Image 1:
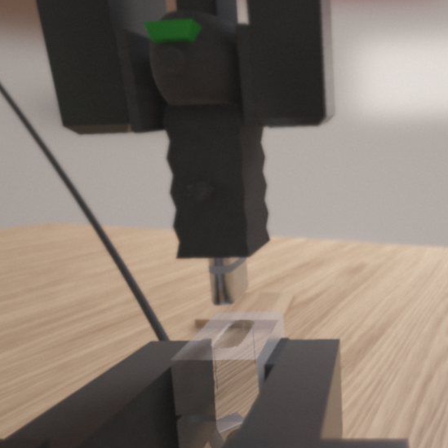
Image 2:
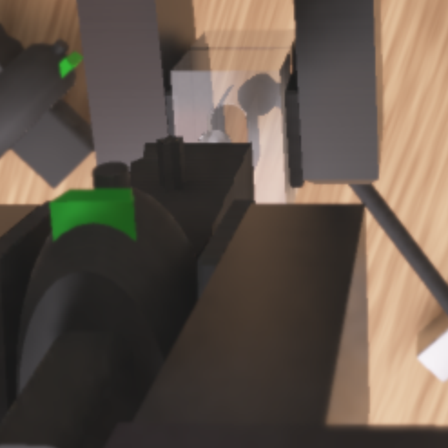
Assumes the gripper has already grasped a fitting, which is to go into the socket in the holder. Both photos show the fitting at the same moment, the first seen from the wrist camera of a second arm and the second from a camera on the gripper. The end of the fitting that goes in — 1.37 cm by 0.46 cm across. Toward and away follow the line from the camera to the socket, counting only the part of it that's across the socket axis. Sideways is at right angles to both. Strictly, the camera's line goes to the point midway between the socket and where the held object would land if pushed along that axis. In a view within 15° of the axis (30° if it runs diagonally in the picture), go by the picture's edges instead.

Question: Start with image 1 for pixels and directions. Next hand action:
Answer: It's lined up and straight, so guide it straight in.
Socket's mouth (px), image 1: [234, 332]
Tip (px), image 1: [231, 295]
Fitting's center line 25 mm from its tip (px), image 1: [221, 174]
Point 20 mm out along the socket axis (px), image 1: [226, 239]
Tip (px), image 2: [218, 174]
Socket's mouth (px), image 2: [229, 151]
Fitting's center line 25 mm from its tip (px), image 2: [172, 265]
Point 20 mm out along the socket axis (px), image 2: [199, 212]
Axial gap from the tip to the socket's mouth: 8.2 mm
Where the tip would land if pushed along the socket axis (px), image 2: [229, 151]
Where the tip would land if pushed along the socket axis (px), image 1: [234, 332]
